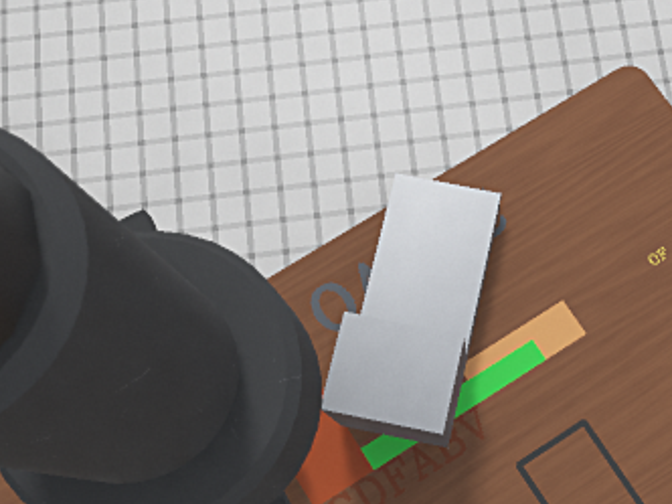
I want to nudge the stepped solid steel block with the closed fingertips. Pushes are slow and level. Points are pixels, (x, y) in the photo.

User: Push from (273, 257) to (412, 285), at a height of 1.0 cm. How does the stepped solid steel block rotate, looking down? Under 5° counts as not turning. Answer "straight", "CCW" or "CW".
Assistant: CW
